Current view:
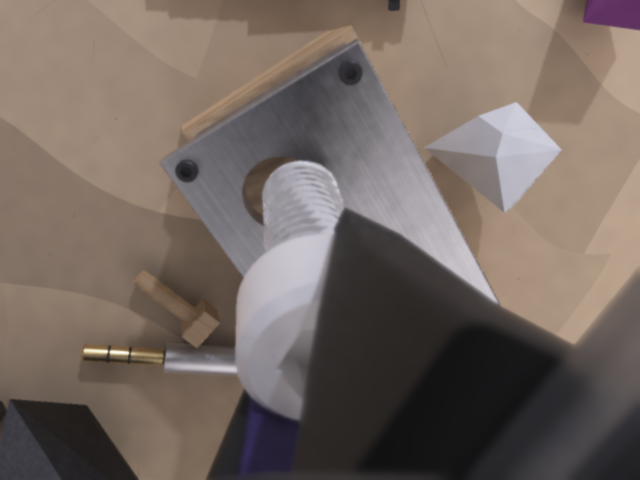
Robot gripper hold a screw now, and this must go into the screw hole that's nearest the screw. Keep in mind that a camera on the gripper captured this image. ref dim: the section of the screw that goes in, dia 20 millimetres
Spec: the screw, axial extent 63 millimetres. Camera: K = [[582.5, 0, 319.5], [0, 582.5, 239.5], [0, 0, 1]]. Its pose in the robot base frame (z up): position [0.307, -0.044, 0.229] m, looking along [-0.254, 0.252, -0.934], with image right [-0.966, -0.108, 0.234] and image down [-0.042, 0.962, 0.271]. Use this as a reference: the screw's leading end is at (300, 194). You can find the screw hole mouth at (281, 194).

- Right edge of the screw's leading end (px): (335, 197)
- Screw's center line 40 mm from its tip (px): (316, 285)
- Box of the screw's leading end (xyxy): [265, 162, 335, 225]
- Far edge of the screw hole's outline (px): (276, 230)
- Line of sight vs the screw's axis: 26.9 deg
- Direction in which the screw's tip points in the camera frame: [-0.11, -0.51, 0.85]
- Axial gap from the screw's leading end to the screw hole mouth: 9.6 mm
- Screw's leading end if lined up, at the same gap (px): (279, 207)
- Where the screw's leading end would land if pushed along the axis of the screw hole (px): (301, 182)
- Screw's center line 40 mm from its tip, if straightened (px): (294, 265)

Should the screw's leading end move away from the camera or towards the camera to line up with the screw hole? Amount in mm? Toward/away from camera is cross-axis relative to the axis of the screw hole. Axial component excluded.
Away, 4.1 mm

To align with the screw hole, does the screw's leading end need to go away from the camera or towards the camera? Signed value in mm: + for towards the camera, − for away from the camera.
-4.1

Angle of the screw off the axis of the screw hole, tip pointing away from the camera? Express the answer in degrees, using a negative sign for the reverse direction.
-5.7

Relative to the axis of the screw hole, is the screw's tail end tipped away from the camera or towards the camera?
Away

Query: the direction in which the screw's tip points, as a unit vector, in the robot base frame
[-0.09, -0.27, -0.96]

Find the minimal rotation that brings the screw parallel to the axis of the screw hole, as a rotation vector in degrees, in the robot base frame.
[6, 7, -2]

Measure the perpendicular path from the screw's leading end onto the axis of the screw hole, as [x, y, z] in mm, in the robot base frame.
[4.9, 3.9, -1.8]

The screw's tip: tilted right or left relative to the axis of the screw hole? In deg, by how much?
Left, 7.1 deg

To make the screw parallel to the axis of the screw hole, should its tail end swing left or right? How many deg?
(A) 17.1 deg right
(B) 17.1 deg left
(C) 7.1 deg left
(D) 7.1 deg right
C

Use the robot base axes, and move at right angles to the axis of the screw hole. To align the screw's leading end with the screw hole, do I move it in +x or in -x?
+x
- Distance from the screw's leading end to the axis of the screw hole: 6.5 mm
